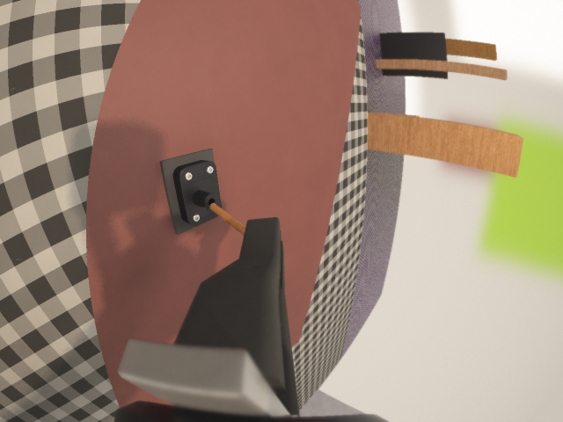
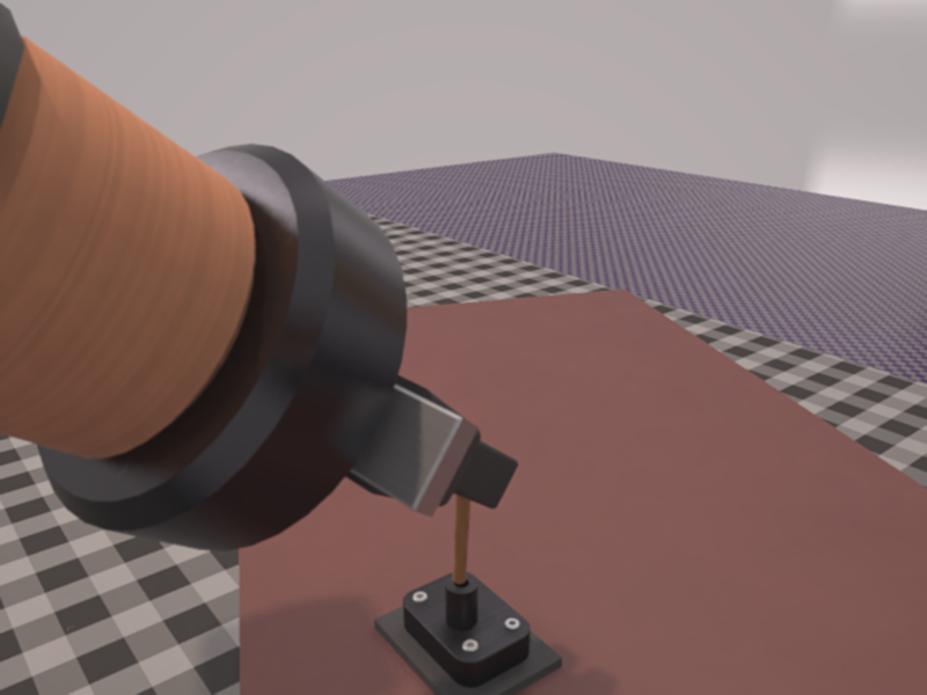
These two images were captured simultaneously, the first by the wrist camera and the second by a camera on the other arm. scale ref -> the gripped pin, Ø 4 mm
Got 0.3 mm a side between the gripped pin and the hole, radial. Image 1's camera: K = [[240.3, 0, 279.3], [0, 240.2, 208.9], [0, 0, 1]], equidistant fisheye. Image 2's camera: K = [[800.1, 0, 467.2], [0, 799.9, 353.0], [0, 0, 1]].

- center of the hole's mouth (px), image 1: [211, 202]
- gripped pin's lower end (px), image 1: [212, 206]
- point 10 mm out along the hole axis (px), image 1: [222, 205]
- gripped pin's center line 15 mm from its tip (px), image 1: [227, 218]
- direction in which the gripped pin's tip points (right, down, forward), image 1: [-0.71, -0.41, 0.57]
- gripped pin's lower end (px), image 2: [459, 578]
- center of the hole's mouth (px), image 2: [461, 582]
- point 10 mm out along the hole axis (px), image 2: [461, 554]
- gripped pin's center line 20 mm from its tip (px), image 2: [461, 529]
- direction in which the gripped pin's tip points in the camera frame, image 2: [-0.04, 0.83, 0.55]
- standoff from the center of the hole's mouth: 3.2 mm
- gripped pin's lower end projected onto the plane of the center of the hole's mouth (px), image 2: [459, 587]
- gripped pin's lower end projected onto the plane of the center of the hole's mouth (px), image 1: [209, 205]

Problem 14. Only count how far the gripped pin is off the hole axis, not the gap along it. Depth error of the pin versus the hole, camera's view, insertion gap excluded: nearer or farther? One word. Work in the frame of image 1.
nearer

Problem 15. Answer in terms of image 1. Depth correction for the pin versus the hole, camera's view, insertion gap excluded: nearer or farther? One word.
farther

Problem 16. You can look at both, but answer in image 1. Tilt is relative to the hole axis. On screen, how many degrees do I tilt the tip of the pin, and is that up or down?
12°, down

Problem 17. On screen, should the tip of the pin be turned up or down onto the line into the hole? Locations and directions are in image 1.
down

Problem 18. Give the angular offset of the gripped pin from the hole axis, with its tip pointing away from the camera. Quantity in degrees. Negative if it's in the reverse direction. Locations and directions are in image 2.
12

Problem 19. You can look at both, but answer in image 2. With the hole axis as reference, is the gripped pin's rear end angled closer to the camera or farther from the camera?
closer

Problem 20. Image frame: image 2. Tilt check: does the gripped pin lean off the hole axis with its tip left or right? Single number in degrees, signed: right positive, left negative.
-2

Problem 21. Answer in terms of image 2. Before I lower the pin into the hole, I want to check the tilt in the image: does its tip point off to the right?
No
